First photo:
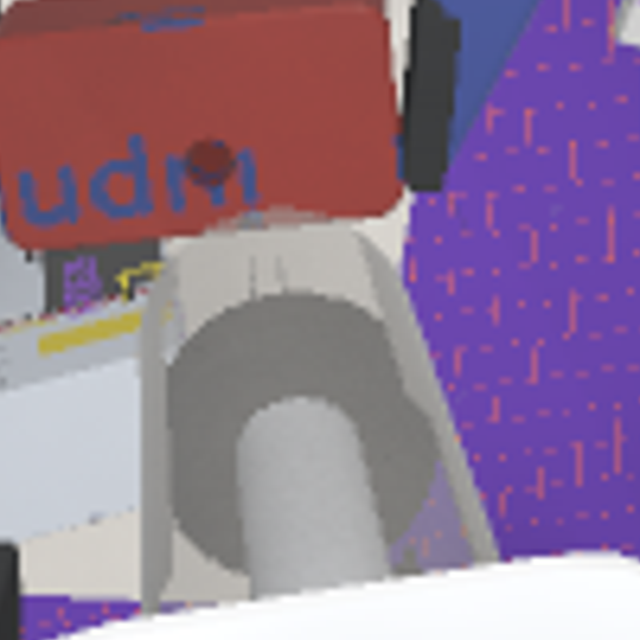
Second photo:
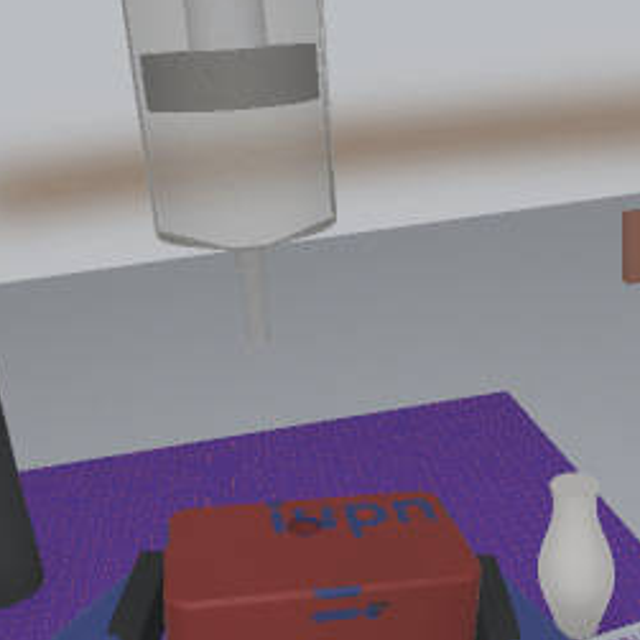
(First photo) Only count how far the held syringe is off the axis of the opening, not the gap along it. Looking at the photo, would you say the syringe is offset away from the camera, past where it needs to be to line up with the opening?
No
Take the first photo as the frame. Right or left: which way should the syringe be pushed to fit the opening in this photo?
It should be pushed to the left.
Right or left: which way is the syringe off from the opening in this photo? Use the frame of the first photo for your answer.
It's off to the right.
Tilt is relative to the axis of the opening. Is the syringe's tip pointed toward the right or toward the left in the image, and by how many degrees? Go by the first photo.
Toward the left, 5°
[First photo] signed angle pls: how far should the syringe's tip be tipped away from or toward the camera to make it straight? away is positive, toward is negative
-2°
